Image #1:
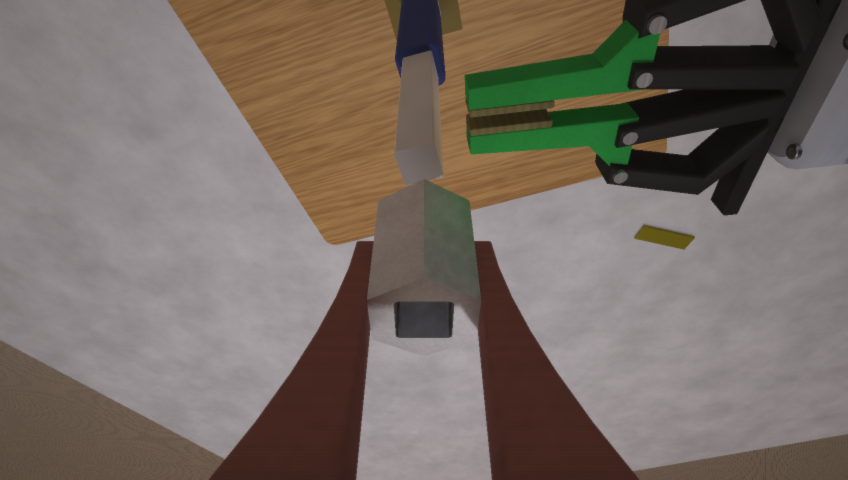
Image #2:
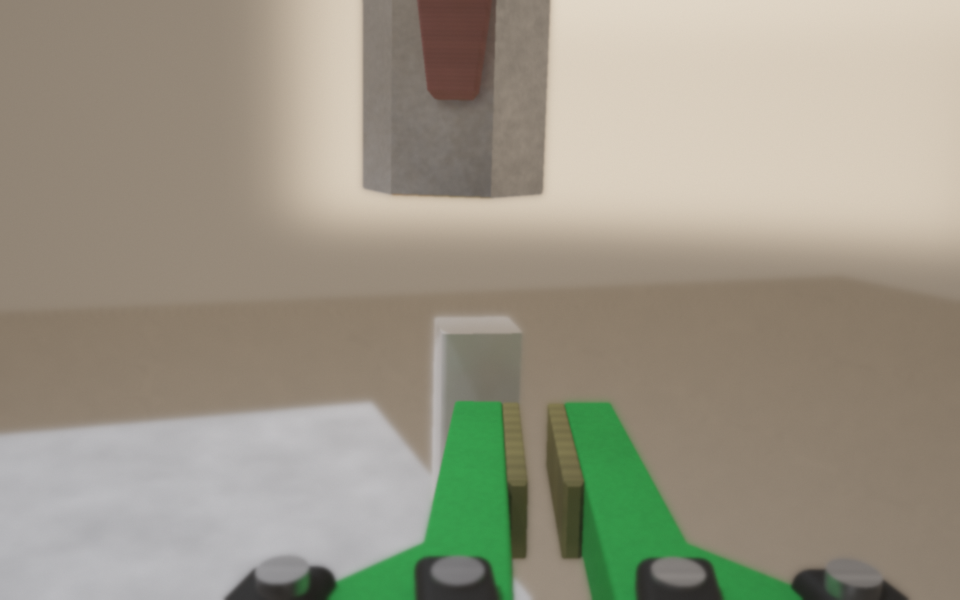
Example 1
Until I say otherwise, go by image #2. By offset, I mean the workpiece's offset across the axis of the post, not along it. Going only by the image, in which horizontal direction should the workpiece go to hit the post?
Rightward

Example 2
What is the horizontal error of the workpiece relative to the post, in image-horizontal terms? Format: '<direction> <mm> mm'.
left 4.4 mm

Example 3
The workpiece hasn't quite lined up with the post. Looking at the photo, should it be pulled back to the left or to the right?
It should be pulled back to the right.

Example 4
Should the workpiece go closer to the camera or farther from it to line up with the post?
Farther

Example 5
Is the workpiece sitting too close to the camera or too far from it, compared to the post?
Too close

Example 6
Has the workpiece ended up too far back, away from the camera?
No
